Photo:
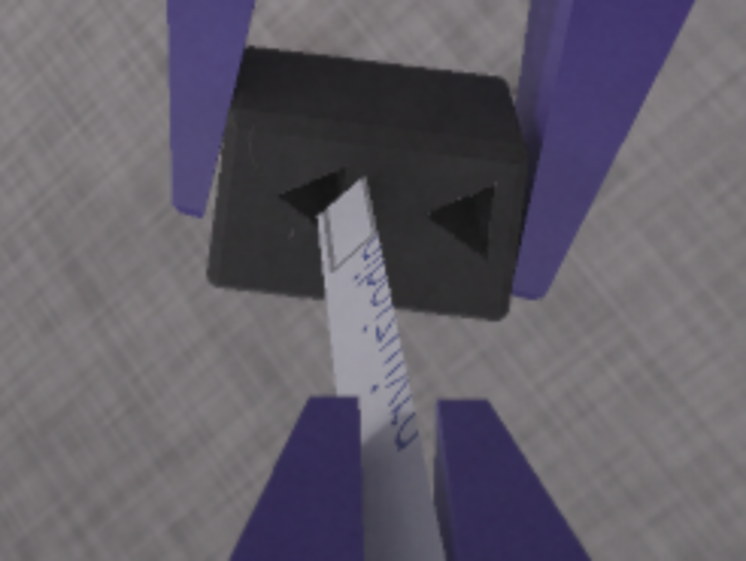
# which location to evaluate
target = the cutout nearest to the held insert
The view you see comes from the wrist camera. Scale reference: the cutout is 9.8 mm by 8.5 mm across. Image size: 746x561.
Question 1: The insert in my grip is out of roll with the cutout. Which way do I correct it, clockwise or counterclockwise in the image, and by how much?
Clockwise, by 15.1°.
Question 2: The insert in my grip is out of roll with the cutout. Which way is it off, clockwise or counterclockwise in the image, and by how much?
Counterclockwise, by 15.1°.
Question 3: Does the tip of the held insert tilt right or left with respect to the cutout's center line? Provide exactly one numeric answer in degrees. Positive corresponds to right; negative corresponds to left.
-4.8
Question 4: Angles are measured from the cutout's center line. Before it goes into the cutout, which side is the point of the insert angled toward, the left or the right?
It's angled toward the left.
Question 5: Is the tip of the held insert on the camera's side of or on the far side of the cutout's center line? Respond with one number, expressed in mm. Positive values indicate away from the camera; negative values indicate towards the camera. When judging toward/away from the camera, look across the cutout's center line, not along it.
0.6
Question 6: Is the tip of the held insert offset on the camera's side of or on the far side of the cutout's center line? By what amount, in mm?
Far side, 0.6 mm
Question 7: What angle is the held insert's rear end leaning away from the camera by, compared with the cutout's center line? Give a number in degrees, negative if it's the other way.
-6.2
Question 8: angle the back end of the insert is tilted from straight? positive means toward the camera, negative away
+6.2°
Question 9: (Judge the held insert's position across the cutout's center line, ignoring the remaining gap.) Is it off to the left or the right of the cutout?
right
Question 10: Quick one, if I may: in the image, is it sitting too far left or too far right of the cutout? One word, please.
right
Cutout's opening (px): (320, 202)
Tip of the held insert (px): (352, 210)
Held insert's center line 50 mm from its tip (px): (406, 527)
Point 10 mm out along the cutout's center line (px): (318, 254)
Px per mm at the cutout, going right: 7.6
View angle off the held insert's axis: 27.0°
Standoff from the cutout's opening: 0.8 mm
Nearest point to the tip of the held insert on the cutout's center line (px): (320, 205)
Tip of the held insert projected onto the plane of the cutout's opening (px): (352, 206)
